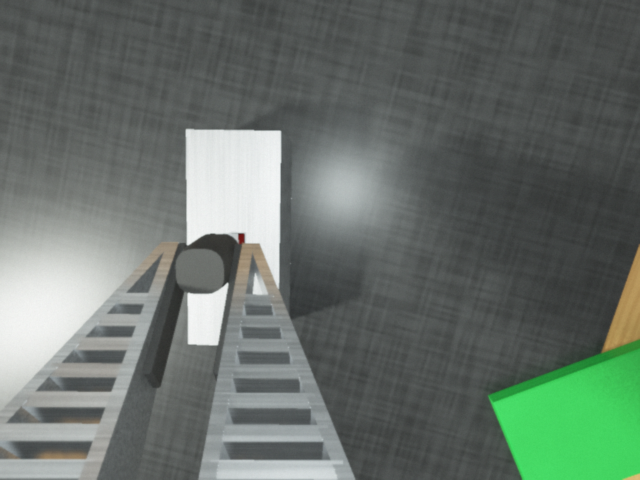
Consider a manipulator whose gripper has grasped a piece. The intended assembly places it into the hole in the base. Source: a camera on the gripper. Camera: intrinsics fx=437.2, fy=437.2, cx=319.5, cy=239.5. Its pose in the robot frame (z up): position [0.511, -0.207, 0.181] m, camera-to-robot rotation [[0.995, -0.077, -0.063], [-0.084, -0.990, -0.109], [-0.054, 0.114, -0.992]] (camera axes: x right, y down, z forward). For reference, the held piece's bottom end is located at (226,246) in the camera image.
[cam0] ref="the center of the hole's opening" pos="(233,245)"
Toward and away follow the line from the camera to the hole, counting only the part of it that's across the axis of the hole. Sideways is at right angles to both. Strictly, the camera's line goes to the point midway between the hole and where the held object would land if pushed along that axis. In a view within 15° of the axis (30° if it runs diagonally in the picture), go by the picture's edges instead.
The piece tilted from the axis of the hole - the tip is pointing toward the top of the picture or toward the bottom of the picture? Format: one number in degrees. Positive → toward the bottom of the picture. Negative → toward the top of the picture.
-5

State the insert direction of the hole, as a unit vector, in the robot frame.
[0.00, 0.00, -1.00]

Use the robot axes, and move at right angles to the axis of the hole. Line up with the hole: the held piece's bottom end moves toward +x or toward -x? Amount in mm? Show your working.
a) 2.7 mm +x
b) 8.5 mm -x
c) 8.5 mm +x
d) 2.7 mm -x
Move toward the bottom of the picture ≈ 0.8 mm, along [0.36, -0.93, 0.00]
Move away from the viewer ≈ 3.2 mm, along [-0.93, -0.36, 0.00]
x: 0.8 × 0.36 + 3.2 × -0.93 = -2.7 mm
Final answer: d

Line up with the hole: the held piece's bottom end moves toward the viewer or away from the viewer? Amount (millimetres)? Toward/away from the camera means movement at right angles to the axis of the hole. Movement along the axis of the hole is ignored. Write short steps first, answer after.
Tip at (226,246), hole at (233,245)
Gap along the axis ≈ 18.7 mm
Pushed straight in, it lands at (240,239)
Its miss has a component of 9.2 px toward the viewer
Scale that way ≈ 2.83 px/mm
Offset = 9.2 / 2.83 = 3.3 mm
Final answer: Away, 3.3 mm

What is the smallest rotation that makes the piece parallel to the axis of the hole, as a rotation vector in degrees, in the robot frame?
[-4, -4, 0]

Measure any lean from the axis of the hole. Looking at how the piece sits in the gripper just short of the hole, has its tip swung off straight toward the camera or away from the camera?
Its tip has swung 2° away from the camera.

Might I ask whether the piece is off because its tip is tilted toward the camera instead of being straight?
No

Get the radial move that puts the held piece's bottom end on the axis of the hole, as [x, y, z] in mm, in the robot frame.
[-2.7, -1.9, 0.0]

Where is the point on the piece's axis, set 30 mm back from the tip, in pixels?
(201,270)

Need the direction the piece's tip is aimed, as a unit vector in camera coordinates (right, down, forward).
[-0.02, -0.18, 0.98]

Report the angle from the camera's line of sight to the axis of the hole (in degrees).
16°

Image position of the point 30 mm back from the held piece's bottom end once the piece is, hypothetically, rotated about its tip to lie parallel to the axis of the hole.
(192,262)
